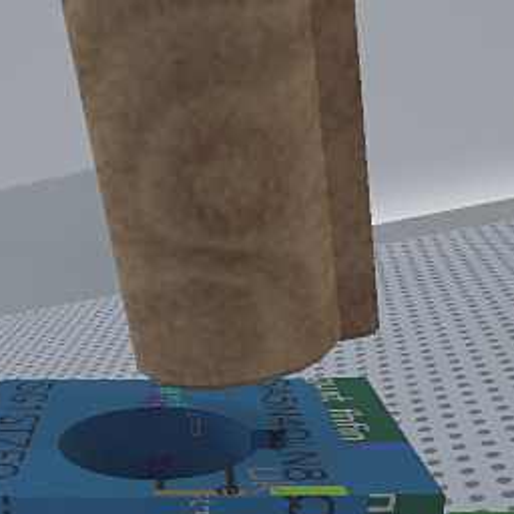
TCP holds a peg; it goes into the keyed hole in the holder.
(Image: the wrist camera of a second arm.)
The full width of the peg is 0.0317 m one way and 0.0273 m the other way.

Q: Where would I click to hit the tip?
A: (238, 353)

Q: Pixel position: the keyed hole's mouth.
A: (157, 439)

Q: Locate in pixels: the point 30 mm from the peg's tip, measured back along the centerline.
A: (201, 113)

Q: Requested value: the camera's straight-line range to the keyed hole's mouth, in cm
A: 12.2 cm

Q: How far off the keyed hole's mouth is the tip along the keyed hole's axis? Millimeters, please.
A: 12.0 mm

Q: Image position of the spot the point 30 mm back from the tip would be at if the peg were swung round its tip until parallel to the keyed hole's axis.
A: (244, 108)

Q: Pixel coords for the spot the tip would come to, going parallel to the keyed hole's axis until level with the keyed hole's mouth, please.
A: (236, 438)

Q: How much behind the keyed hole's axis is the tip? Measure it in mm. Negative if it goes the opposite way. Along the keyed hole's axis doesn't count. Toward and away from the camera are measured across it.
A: +0.8

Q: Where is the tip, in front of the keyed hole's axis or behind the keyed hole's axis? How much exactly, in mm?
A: Behind, 0.8 mm

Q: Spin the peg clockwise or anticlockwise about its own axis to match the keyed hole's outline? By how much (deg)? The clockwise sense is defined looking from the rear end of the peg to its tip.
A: 0°

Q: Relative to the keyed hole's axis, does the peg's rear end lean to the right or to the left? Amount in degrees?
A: Left, 10°

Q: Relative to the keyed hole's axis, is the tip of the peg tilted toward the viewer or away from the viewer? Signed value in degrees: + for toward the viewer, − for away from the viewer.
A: -3

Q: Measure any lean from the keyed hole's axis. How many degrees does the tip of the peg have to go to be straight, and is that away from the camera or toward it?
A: 3°, toward the camera

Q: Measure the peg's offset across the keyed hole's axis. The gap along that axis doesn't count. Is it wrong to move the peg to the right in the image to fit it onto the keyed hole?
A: Yes
